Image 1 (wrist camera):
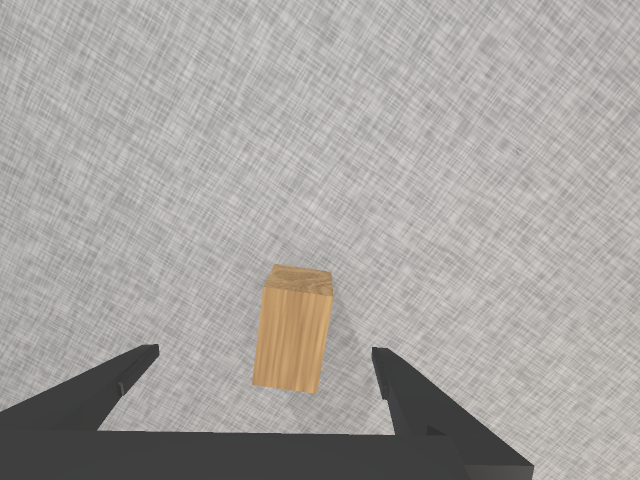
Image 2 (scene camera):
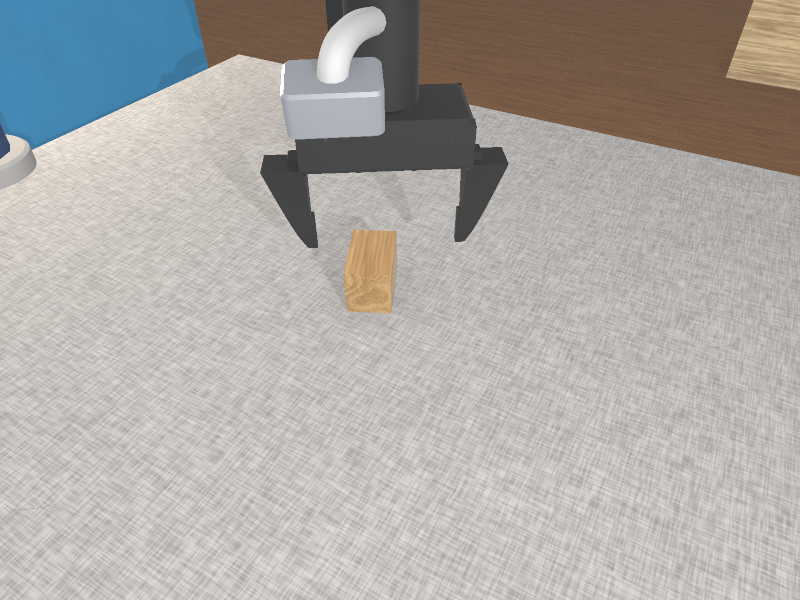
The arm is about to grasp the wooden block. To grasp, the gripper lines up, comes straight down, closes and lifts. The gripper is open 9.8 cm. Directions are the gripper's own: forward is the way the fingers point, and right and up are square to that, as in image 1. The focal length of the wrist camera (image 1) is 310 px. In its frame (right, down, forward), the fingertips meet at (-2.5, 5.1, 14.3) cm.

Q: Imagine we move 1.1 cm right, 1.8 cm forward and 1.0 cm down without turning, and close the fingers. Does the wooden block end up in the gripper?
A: Yes.

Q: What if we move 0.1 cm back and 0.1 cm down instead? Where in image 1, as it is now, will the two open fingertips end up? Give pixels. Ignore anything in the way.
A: (159, 352) and (371, 354)

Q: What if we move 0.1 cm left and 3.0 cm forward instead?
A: (185, 318) and (361, 321)

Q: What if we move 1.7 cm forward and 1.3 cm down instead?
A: (178, 353) and (365, 356)

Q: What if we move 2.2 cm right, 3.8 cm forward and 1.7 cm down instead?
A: (233, 338) and (397, 340)
